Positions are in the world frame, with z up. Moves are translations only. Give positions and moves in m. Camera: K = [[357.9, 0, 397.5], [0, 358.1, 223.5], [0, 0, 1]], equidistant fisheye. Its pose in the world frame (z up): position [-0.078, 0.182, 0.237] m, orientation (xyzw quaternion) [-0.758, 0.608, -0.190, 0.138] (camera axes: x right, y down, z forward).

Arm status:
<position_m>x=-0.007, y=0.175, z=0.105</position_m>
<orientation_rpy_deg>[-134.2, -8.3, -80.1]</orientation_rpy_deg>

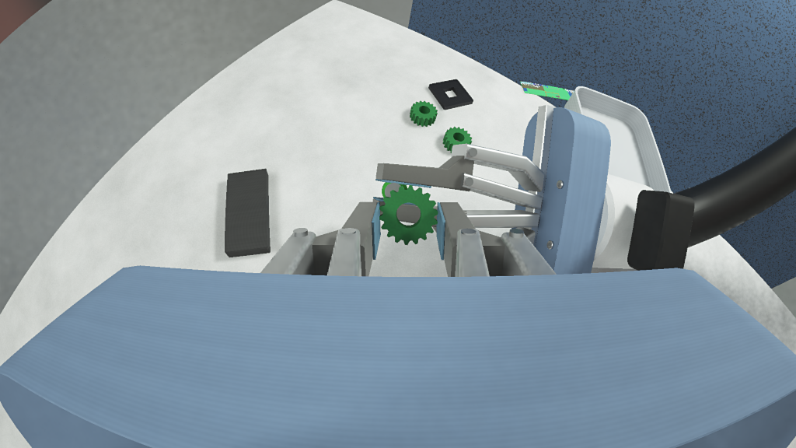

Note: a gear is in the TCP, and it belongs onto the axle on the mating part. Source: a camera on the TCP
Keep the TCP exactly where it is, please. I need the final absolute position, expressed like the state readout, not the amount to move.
x=-0.007, y=0.175, z=0.105

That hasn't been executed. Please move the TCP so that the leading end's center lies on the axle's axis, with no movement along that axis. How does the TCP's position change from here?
x=0.006, y=0.008, z=0.004
